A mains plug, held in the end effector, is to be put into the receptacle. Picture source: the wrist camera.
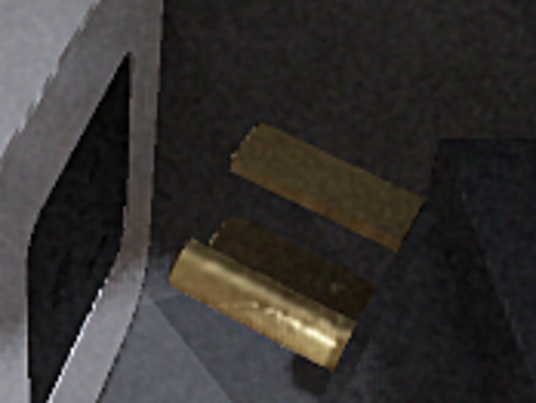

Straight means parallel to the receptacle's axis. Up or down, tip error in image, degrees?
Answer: Up 13°
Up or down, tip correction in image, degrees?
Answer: Down 13°
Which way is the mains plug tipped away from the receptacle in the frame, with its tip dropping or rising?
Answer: rising
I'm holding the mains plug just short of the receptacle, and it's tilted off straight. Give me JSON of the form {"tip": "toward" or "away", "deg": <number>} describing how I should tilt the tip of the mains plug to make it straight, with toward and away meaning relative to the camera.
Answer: {"tip": "toward", "deg": 2}
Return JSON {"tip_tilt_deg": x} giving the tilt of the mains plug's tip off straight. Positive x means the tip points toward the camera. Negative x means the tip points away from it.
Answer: {"tip_tilt_deg": -2}
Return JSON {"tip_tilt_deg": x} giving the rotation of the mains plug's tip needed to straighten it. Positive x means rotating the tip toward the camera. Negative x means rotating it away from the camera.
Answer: {"tip_tilt_deg": 2}
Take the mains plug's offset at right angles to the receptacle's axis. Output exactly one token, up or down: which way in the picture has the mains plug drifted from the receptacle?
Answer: up
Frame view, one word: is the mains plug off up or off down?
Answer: up
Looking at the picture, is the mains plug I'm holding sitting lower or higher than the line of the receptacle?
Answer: higher
